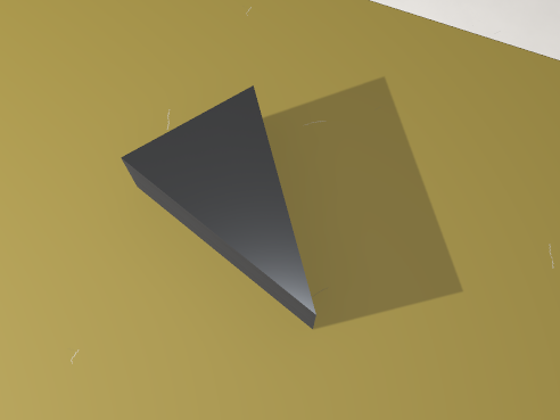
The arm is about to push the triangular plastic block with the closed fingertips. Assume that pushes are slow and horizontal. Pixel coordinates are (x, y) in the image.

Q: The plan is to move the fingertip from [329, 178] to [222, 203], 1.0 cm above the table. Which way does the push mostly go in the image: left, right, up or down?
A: left

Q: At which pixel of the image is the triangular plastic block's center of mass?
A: [230, 194]

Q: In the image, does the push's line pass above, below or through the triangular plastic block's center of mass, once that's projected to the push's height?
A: Through it

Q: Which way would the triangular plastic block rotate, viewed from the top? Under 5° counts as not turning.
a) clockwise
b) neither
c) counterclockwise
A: b
